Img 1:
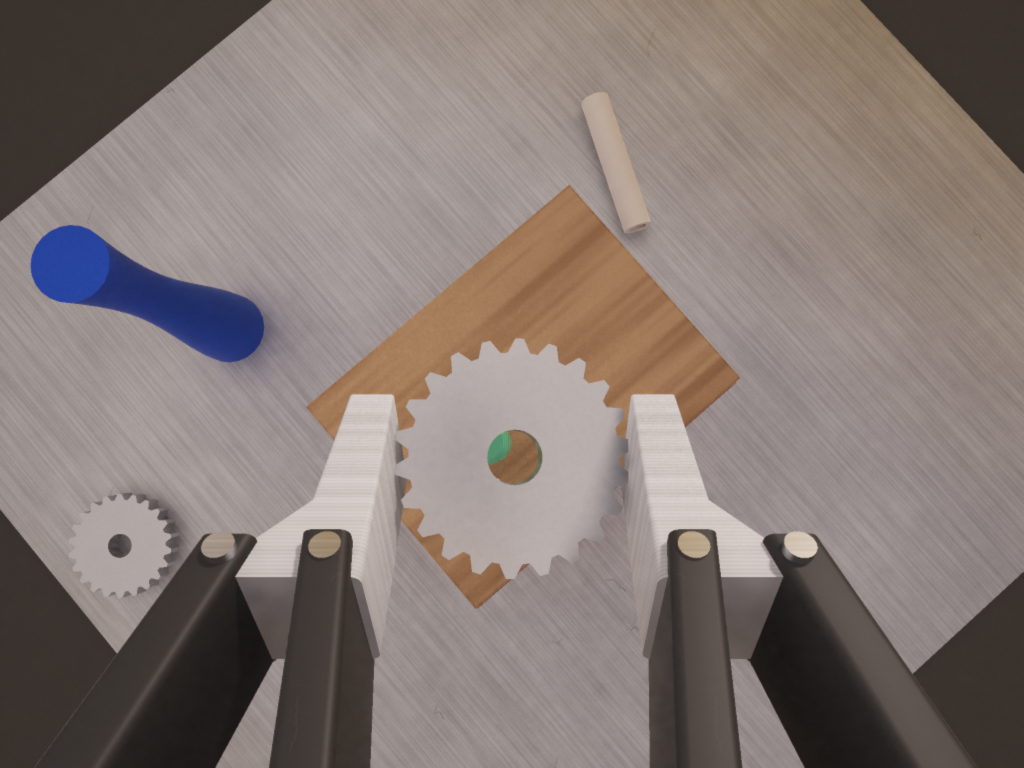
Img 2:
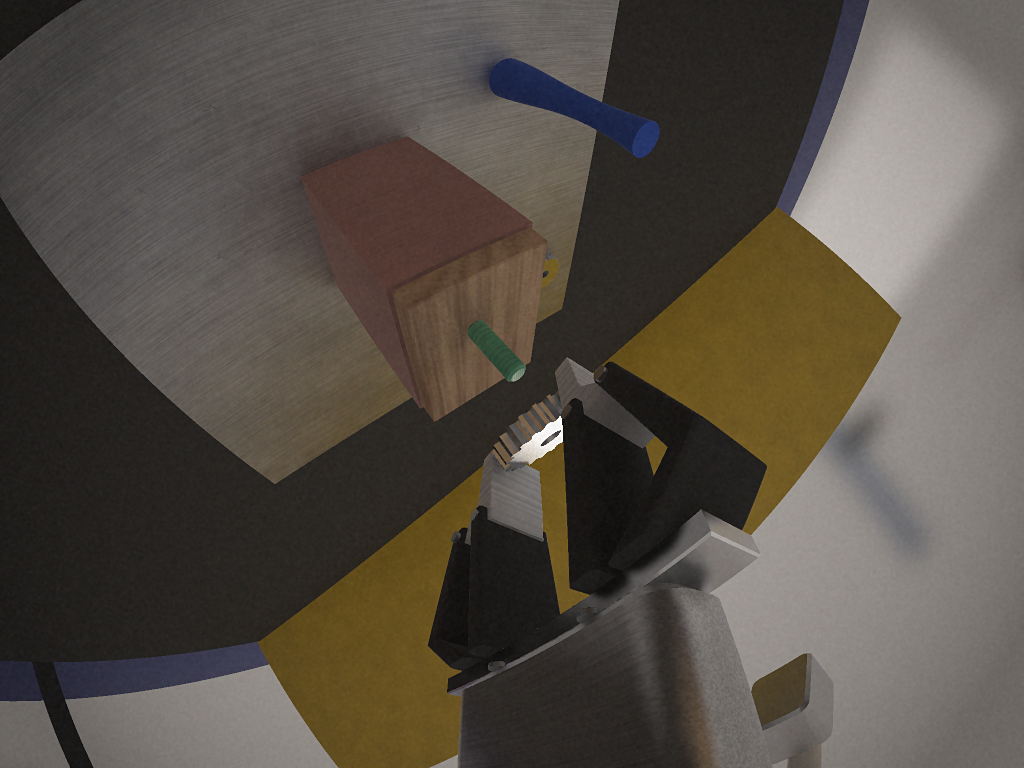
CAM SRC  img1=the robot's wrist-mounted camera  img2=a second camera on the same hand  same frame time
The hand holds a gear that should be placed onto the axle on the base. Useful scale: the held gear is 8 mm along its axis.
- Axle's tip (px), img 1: (486, 442)
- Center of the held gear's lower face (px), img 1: (512, 456)
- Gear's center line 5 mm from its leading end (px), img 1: (513, 457)
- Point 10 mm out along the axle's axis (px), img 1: (484, 442)
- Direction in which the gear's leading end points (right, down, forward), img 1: [-0.07, 0.08, 0.99]
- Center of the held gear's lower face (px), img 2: (538, 421)
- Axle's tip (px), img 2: (518, 375)
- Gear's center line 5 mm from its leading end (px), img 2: (545, 431)
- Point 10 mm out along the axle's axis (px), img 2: (533, 392)
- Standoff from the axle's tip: 20.3 mm
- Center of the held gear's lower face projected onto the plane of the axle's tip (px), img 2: (506, 385)
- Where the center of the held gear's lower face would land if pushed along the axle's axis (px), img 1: (513, 455)

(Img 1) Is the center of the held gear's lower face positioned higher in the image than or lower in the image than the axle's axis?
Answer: Lower

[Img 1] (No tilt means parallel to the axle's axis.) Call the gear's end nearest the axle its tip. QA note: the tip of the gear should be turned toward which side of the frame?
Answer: Right

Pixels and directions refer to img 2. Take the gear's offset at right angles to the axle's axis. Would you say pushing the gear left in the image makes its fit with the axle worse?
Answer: Yes

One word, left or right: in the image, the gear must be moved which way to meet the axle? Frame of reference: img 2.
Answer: right
